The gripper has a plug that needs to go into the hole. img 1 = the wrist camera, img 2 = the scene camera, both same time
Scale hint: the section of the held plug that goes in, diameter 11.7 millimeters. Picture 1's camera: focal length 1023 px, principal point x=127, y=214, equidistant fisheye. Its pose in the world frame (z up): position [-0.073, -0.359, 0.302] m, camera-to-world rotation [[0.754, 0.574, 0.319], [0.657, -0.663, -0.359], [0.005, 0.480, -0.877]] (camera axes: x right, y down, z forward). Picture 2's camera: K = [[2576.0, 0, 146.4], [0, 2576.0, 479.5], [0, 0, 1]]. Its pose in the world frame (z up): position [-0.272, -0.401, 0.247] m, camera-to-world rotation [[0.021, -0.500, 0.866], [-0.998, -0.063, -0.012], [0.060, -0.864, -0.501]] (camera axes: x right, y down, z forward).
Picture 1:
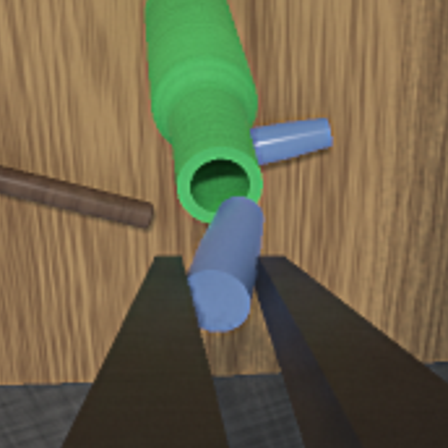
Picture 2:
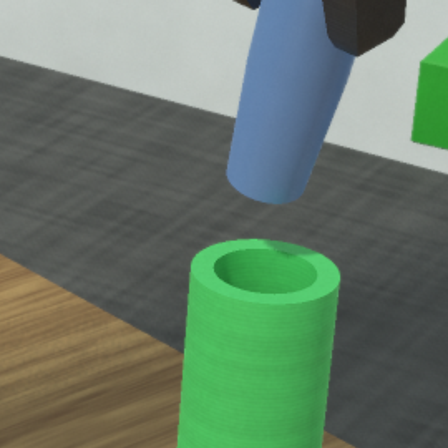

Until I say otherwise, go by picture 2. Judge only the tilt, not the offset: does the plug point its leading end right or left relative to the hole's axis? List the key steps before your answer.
Leading end at x=265, y=179
20 mm back along its center line: x=306, y=35
If it were straight, that would be at x=280, y=17
The difference has a component of 28.3 px right
At about 8.87 px/mm, that's 28.3 / 8.87 = 3.2 mm
Its back end leans asin(3.2 / 20) = 9° that way, so its leading end points left
=> Left

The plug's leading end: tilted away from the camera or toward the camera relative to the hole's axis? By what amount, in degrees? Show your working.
If it were straight, the plug would be seen about 67° from end-on
It's seen about 57° from end-on
Its back end leans 67 - 57 = 10° toward the camera, so its leading end points away from the camera
=> Away, 10°

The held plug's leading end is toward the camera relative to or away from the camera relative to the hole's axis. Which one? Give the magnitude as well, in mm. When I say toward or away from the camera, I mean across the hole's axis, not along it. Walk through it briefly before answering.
Picture 2: leading end at x=265, y=179, hole at x=265, y=270
Picture 1: leading end at x=240, y=217, hole at x=219, y=186
Let g be the gap along the axis, d the offset away from picture 2's camera, and s the offset to the right in picture 2
s ≈ -1.0 mm
In picture 2 it looks 10.6 mm out along the axis: 0.9 g + 0.43 d = 10.6
In picture 1 it looks 2.8 mm across the axis (right is positive): 0.56 d - 0.83 s = 2.8
Solving: g = 10.1 mm, d = 3.5 mm
=> Away, 3.5 mm

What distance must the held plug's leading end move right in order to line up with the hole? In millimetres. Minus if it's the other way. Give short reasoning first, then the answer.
Leading end at x=265, y=179, hole at x=265, y=270
Gap along the axis ≈ 10.1 mm
Pushed straight in, it lands at x=258, y=257
Its miss has a component of 8.4 px left
Scale that way ≈ 8.43 px/mm
Offset = 8.4 / 8.43 = 1.0 mm
=> 1.0
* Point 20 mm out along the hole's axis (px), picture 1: x=229, y=235
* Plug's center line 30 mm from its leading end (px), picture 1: x=215, y=298
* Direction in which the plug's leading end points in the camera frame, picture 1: [0.24, -0.46, 0.86]
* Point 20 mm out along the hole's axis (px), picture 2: x=280, y=112
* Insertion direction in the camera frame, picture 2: [-0.06, 0.86, 0.50]
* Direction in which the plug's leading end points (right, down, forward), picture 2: [-0.20, 0.73, 0.65]
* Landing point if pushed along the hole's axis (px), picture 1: x=235, y=193
